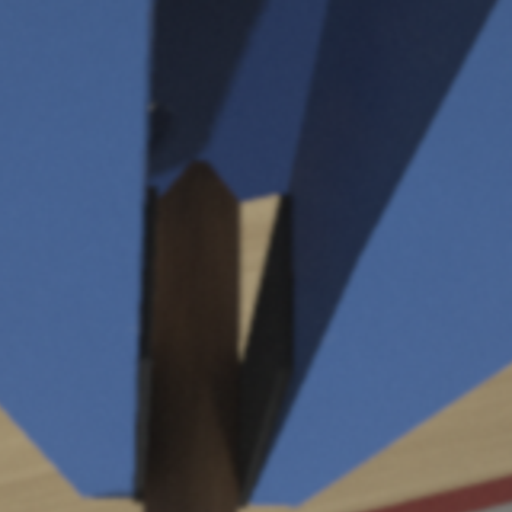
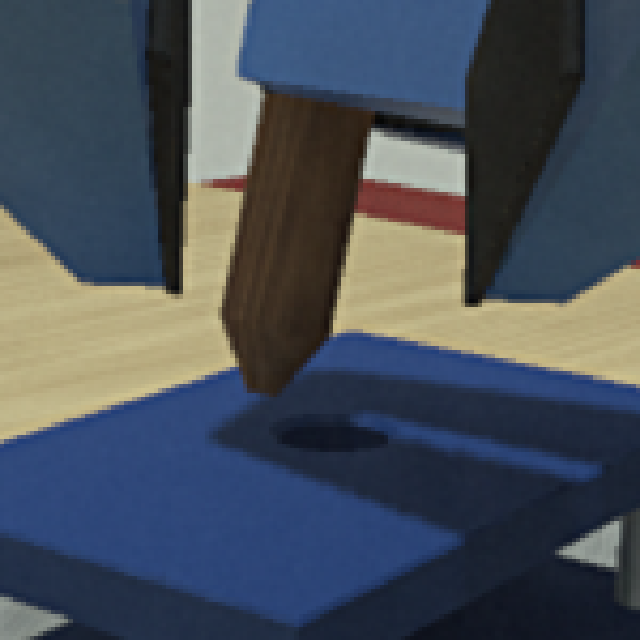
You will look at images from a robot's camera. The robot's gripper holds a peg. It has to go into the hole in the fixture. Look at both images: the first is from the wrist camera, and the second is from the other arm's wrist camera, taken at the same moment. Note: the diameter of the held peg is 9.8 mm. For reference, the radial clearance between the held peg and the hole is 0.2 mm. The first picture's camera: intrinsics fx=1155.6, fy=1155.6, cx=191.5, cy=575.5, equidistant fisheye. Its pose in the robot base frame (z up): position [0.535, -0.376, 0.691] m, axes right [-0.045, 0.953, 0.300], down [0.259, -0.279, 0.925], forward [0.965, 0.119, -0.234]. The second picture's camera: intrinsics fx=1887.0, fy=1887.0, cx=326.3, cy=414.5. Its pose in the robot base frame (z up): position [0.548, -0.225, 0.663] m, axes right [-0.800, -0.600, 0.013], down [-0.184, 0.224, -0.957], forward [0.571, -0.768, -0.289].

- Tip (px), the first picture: [199, 165]
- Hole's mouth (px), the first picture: [131, 135]
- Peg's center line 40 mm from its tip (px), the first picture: [191, 493]
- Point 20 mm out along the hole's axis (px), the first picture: [184, 278]
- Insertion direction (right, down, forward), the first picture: [-0.30, -0.92, 0.23]
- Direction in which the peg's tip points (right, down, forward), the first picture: [0.02, -0.97, 0.24]
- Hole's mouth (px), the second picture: [334, 431]
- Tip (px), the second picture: [261, 394]
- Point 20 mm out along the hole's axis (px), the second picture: [337, 208]
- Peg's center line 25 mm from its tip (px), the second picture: [317, 108]
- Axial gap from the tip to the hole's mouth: 4.5 mm
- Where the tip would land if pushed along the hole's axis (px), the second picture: [261, 444]
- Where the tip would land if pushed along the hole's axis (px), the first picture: [188, 136]
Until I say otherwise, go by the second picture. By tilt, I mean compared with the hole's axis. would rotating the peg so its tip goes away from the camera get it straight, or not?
yes
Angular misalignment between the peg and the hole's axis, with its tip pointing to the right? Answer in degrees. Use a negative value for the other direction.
-10.6
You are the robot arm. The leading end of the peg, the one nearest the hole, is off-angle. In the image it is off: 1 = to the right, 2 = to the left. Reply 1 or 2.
2
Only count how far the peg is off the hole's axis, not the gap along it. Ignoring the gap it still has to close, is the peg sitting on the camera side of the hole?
Yes
